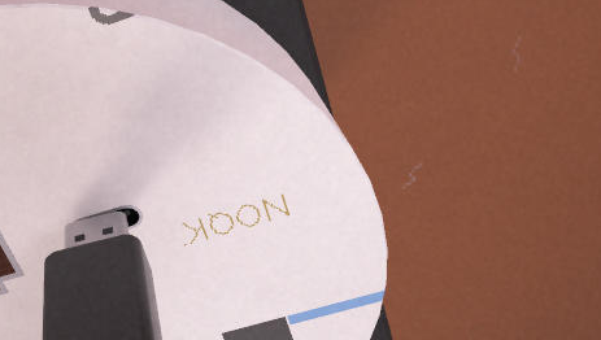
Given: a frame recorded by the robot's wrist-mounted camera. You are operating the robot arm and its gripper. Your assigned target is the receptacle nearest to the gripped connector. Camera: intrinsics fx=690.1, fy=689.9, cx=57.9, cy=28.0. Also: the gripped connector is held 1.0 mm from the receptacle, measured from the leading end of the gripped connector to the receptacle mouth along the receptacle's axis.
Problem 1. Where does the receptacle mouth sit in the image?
[106, 223]
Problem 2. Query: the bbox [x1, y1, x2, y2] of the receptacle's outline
[73, 208, 139, 238]
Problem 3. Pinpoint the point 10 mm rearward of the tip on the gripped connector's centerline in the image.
[99, 283]
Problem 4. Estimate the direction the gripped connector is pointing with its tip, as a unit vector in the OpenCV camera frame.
[0.00, -0.45, 0.89]
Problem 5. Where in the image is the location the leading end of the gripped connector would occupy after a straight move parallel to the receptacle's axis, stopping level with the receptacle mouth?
[95, 217]
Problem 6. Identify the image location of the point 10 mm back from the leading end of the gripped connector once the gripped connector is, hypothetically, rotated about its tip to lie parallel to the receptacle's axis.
[99, 282]
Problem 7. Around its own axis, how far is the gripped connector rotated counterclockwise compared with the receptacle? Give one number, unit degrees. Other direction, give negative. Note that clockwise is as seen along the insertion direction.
-3
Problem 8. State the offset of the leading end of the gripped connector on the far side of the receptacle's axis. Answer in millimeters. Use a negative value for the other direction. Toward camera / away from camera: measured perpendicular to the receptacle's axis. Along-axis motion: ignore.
-1.1
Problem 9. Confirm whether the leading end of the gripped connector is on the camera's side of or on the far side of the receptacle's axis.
camera's side
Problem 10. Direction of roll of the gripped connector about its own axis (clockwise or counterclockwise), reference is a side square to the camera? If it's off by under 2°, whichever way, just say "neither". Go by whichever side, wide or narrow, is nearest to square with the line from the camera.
counterclockwise
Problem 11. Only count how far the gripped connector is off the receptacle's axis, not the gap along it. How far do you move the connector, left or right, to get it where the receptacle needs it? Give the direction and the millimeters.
1.4 mm right
